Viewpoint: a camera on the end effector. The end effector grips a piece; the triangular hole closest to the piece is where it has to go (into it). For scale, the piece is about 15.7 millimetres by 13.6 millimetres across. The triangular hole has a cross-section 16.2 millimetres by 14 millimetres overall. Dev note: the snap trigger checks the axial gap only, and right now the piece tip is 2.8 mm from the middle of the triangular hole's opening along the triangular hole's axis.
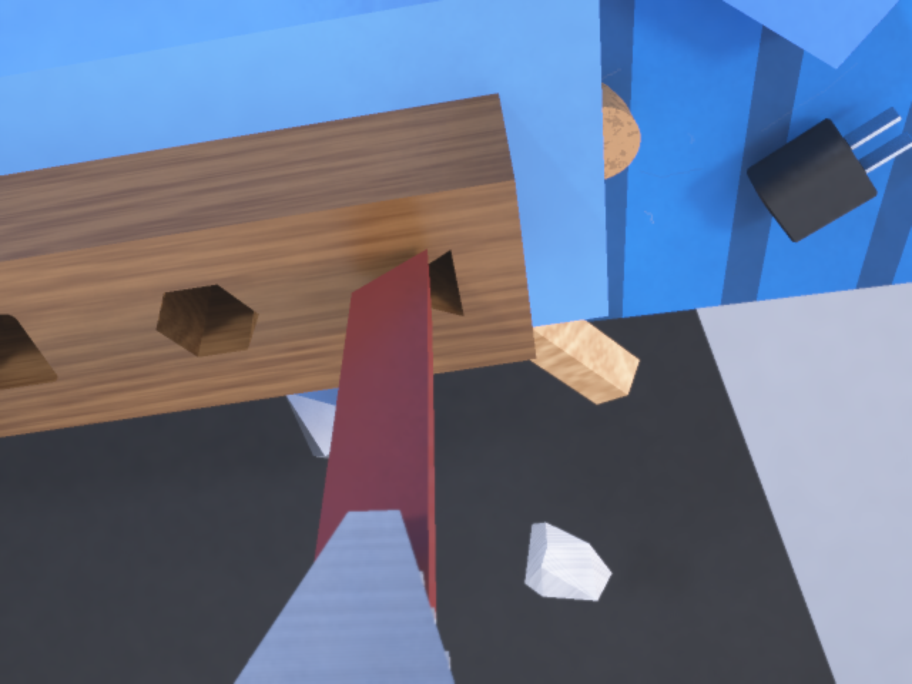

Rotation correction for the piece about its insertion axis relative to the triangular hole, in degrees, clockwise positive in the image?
-7
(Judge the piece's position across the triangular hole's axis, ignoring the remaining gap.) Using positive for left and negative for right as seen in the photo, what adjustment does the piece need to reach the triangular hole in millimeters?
-4.9 mm
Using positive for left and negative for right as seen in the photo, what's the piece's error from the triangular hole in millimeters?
+4.9 mm
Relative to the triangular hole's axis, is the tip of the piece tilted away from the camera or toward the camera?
Away
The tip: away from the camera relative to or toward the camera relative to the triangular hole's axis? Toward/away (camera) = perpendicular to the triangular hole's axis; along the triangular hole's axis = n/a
Toward
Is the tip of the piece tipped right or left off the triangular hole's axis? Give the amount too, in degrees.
Right, 2°
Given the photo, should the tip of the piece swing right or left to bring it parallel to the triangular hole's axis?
Left
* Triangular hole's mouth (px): [431, 288]
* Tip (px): [403, 290]
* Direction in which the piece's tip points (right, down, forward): [-0.03, -0.56, 0.83]
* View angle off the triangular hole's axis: 42°
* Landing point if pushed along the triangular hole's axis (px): [403, 279]
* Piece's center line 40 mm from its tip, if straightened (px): [409, 480]
